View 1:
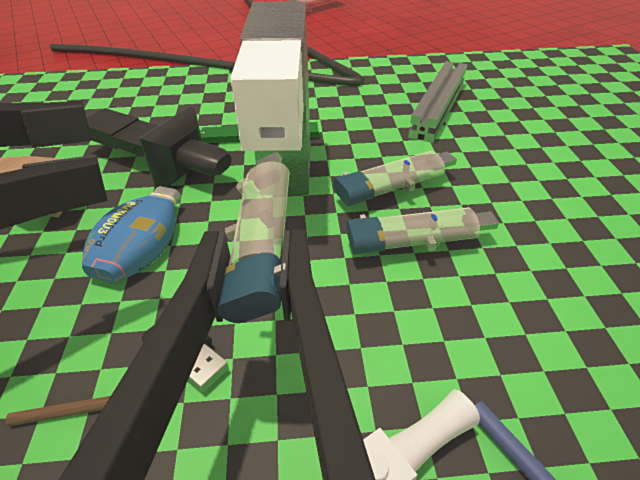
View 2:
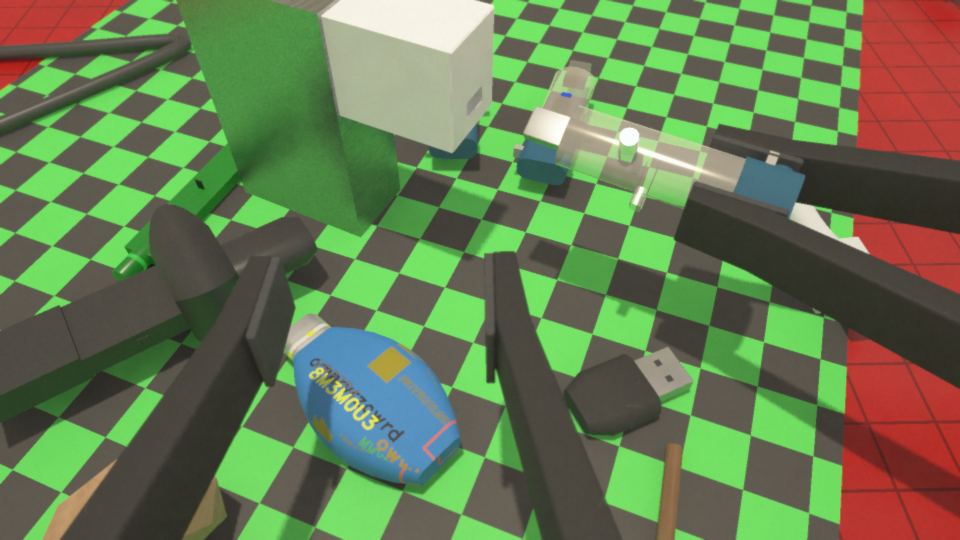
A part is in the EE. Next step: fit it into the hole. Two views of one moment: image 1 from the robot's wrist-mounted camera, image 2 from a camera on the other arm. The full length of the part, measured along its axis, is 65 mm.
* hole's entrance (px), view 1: [272, 133]
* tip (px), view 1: [269, 159]
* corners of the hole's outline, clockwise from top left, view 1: [258, 127], [284, 127], [285, 138], [260, 138]
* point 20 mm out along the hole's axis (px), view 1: [267, 163]
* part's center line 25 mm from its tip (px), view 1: [263, 205]
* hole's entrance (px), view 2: [475, 101]
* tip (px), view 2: [529, 122]
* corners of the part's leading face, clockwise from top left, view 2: [535, 106], [536, 111], [524, 138], [523, 133]
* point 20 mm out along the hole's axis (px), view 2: [546, 123]
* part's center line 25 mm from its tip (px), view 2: [623, 153]
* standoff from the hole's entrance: 15.4 mm
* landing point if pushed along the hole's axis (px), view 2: [475, 105]
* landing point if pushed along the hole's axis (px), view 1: [273, 136]
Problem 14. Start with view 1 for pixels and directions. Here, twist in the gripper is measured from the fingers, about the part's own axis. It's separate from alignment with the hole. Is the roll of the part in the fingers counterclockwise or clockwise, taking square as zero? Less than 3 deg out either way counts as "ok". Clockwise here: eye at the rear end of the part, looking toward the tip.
counterclockwise
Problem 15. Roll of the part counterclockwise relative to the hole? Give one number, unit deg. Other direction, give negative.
28
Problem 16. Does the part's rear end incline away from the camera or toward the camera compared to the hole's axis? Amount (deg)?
2 deg away
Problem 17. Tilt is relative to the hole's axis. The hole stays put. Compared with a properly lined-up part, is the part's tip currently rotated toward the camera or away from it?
The tip is rotated 2° toward the camera.
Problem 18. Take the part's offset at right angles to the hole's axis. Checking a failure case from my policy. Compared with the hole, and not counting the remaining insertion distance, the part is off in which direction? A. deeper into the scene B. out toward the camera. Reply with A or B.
A
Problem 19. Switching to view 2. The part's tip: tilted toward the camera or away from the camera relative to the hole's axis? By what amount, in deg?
1 deg toward
